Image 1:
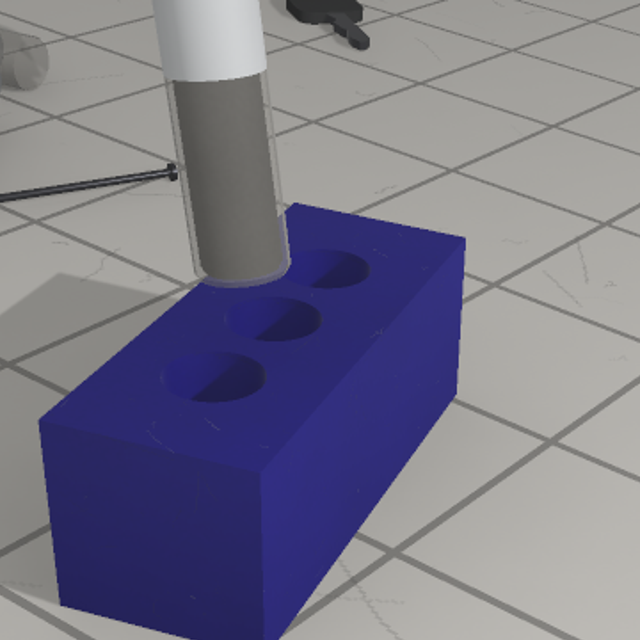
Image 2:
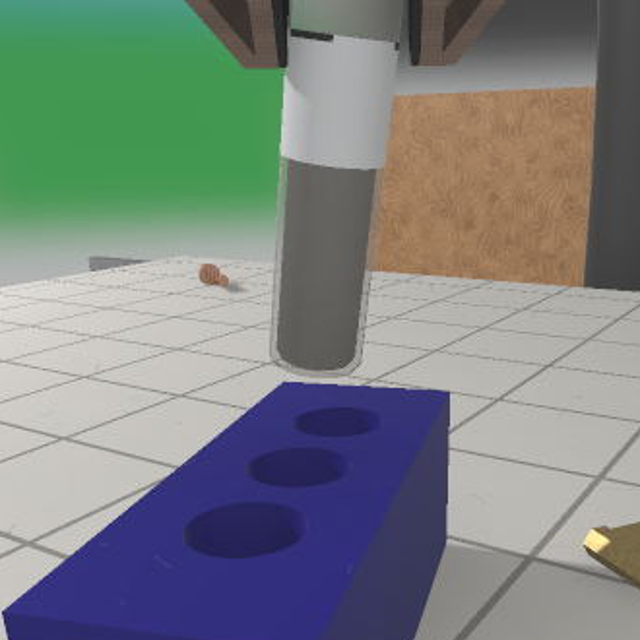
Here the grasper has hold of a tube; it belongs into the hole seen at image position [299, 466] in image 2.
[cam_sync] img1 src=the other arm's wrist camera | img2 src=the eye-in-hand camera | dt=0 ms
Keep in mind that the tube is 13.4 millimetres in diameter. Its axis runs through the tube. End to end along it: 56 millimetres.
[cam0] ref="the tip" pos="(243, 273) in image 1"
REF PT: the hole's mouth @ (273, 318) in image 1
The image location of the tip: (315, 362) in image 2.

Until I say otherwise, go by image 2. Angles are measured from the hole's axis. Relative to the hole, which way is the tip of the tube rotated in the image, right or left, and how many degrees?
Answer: Left, 7 degrees

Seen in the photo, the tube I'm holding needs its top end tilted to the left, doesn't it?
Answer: Yes

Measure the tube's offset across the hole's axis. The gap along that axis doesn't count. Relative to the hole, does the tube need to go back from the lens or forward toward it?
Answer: Forward toward the lens, 10 mm.

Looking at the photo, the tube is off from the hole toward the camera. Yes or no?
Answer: No

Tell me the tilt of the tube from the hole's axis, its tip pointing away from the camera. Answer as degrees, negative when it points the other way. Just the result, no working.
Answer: 7

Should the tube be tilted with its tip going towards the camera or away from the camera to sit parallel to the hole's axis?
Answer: Towards
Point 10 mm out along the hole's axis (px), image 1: (272, 257)
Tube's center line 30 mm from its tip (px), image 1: (213, 54)
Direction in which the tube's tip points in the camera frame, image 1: [0.03, 0.89, 0.46]
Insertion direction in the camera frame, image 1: [-0.09, 0.82, 0.56]
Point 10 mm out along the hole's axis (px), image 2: (295, 397)
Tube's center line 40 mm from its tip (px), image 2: (342, 53)
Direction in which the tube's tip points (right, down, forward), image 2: [-0.12, 0.87, 0.48]
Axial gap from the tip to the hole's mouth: 12 mm
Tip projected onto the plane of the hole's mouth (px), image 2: (318, 439)
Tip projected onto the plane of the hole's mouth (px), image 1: (245, 349)

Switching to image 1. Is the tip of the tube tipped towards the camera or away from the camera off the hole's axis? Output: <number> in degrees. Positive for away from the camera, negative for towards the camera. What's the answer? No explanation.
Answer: -8

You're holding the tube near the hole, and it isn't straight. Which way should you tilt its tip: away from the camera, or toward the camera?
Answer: away

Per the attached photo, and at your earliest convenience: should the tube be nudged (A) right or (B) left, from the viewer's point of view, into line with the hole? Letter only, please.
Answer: A

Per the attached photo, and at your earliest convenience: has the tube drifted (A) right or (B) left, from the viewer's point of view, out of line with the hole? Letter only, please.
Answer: B
